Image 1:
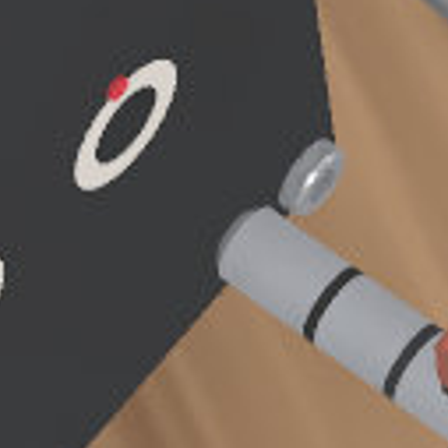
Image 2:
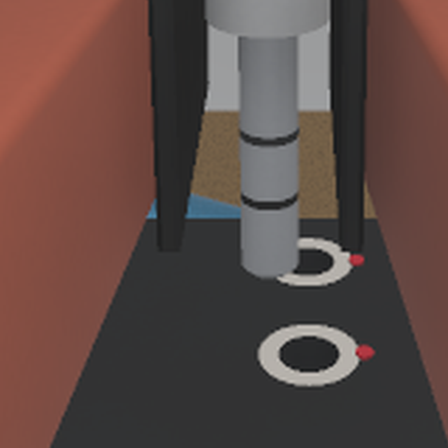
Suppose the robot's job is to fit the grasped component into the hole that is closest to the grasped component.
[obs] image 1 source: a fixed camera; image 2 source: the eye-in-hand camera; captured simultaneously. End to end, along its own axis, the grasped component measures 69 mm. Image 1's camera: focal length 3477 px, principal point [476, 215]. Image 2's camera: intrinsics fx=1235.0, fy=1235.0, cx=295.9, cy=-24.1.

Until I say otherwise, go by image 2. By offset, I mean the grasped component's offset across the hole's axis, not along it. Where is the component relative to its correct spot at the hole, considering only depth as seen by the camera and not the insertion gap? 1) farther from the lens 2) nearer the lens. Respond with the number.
1
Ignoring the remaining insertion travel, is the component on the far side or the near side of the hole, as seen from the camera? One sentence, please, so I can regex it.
It is on the far side.
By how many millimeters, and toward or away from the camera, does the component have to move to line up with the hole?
0.8 mm toward the camera.
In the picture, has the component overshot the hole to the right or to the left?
It has overshot to the left.
